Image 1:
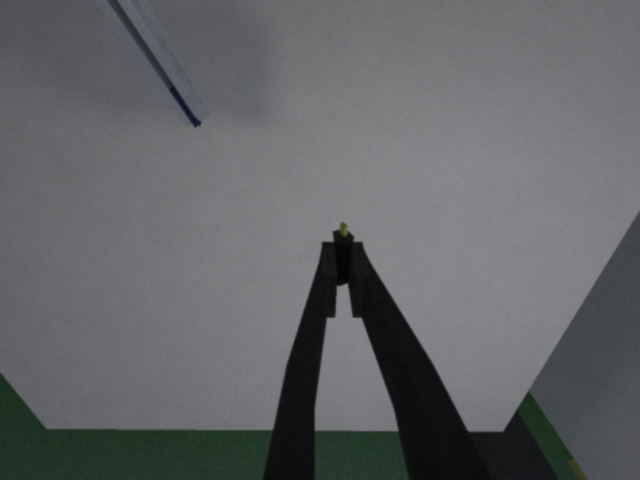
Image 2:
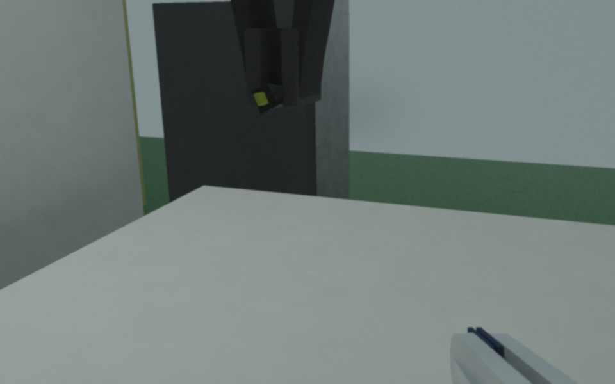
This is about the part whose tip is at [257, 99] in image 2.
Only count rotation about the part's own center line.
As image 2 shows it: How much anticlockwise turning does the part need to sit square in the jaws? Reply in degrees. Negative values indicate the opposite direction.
-25
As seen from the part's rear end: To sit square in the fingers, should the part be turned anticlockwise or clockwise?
Anticlockwise
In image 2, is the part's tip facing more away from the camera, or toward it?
Toward
